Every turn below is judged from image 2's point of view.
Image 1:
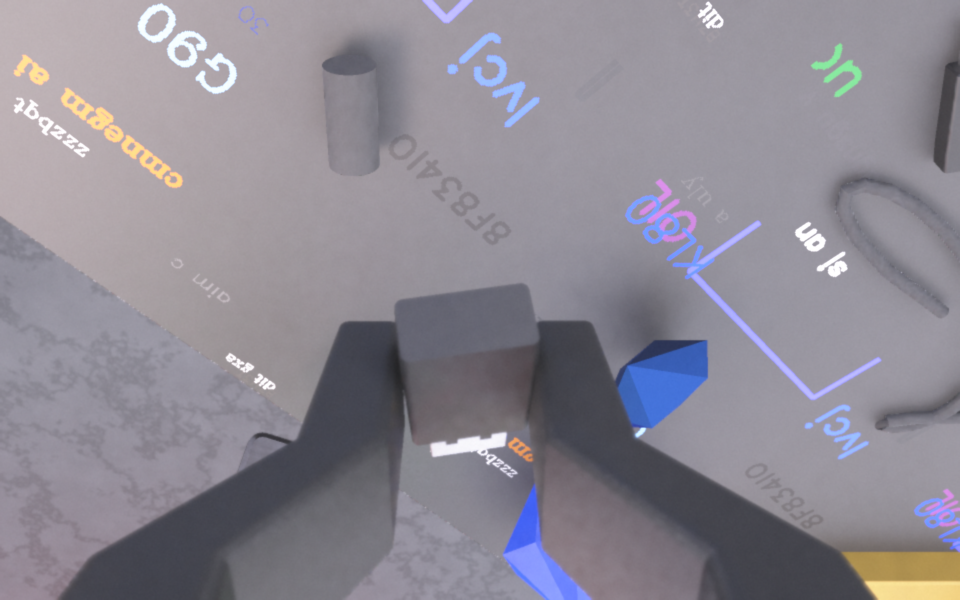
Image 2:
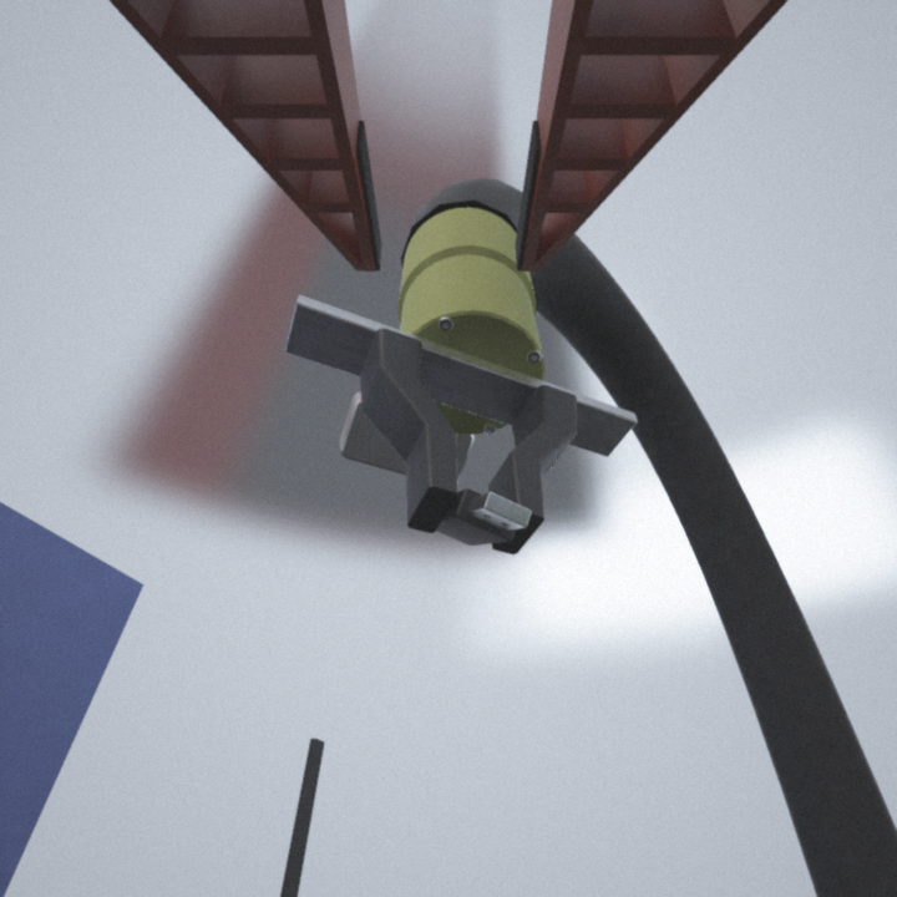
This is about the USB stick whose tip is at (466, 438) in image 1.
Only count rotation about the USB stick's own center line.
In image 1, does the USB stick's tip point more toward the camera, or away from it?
away

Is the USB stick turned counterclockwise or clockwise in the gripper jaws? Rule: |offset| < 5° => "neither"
clockwise
